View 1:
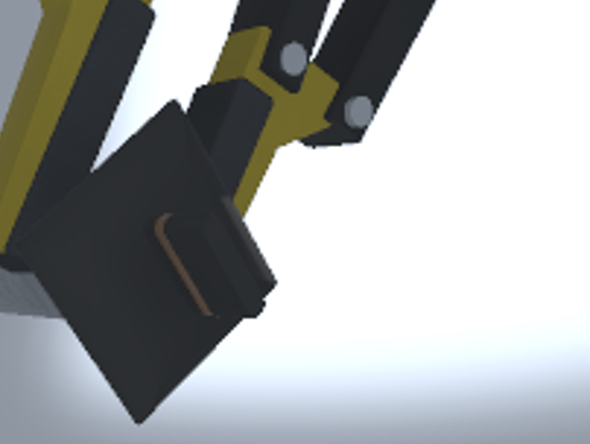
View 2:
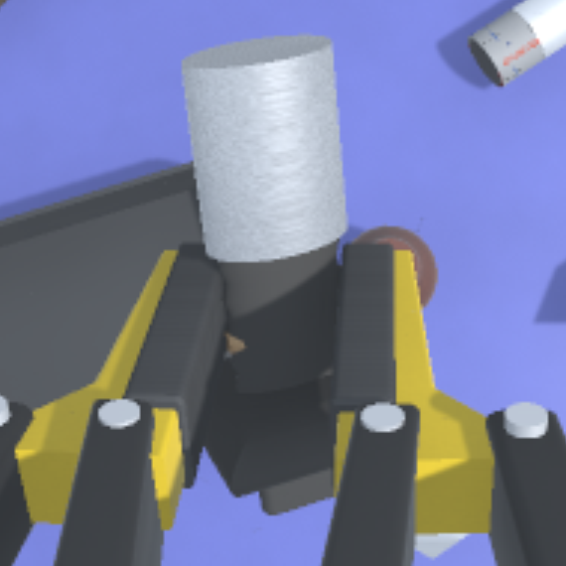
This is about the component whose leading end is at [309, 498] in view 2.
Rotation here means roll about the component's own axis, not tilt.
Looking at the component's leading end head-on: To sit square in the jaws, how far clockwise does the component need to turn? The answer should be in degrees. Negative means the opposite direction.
-25.7

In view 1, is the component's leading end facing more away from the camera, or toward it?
Toward
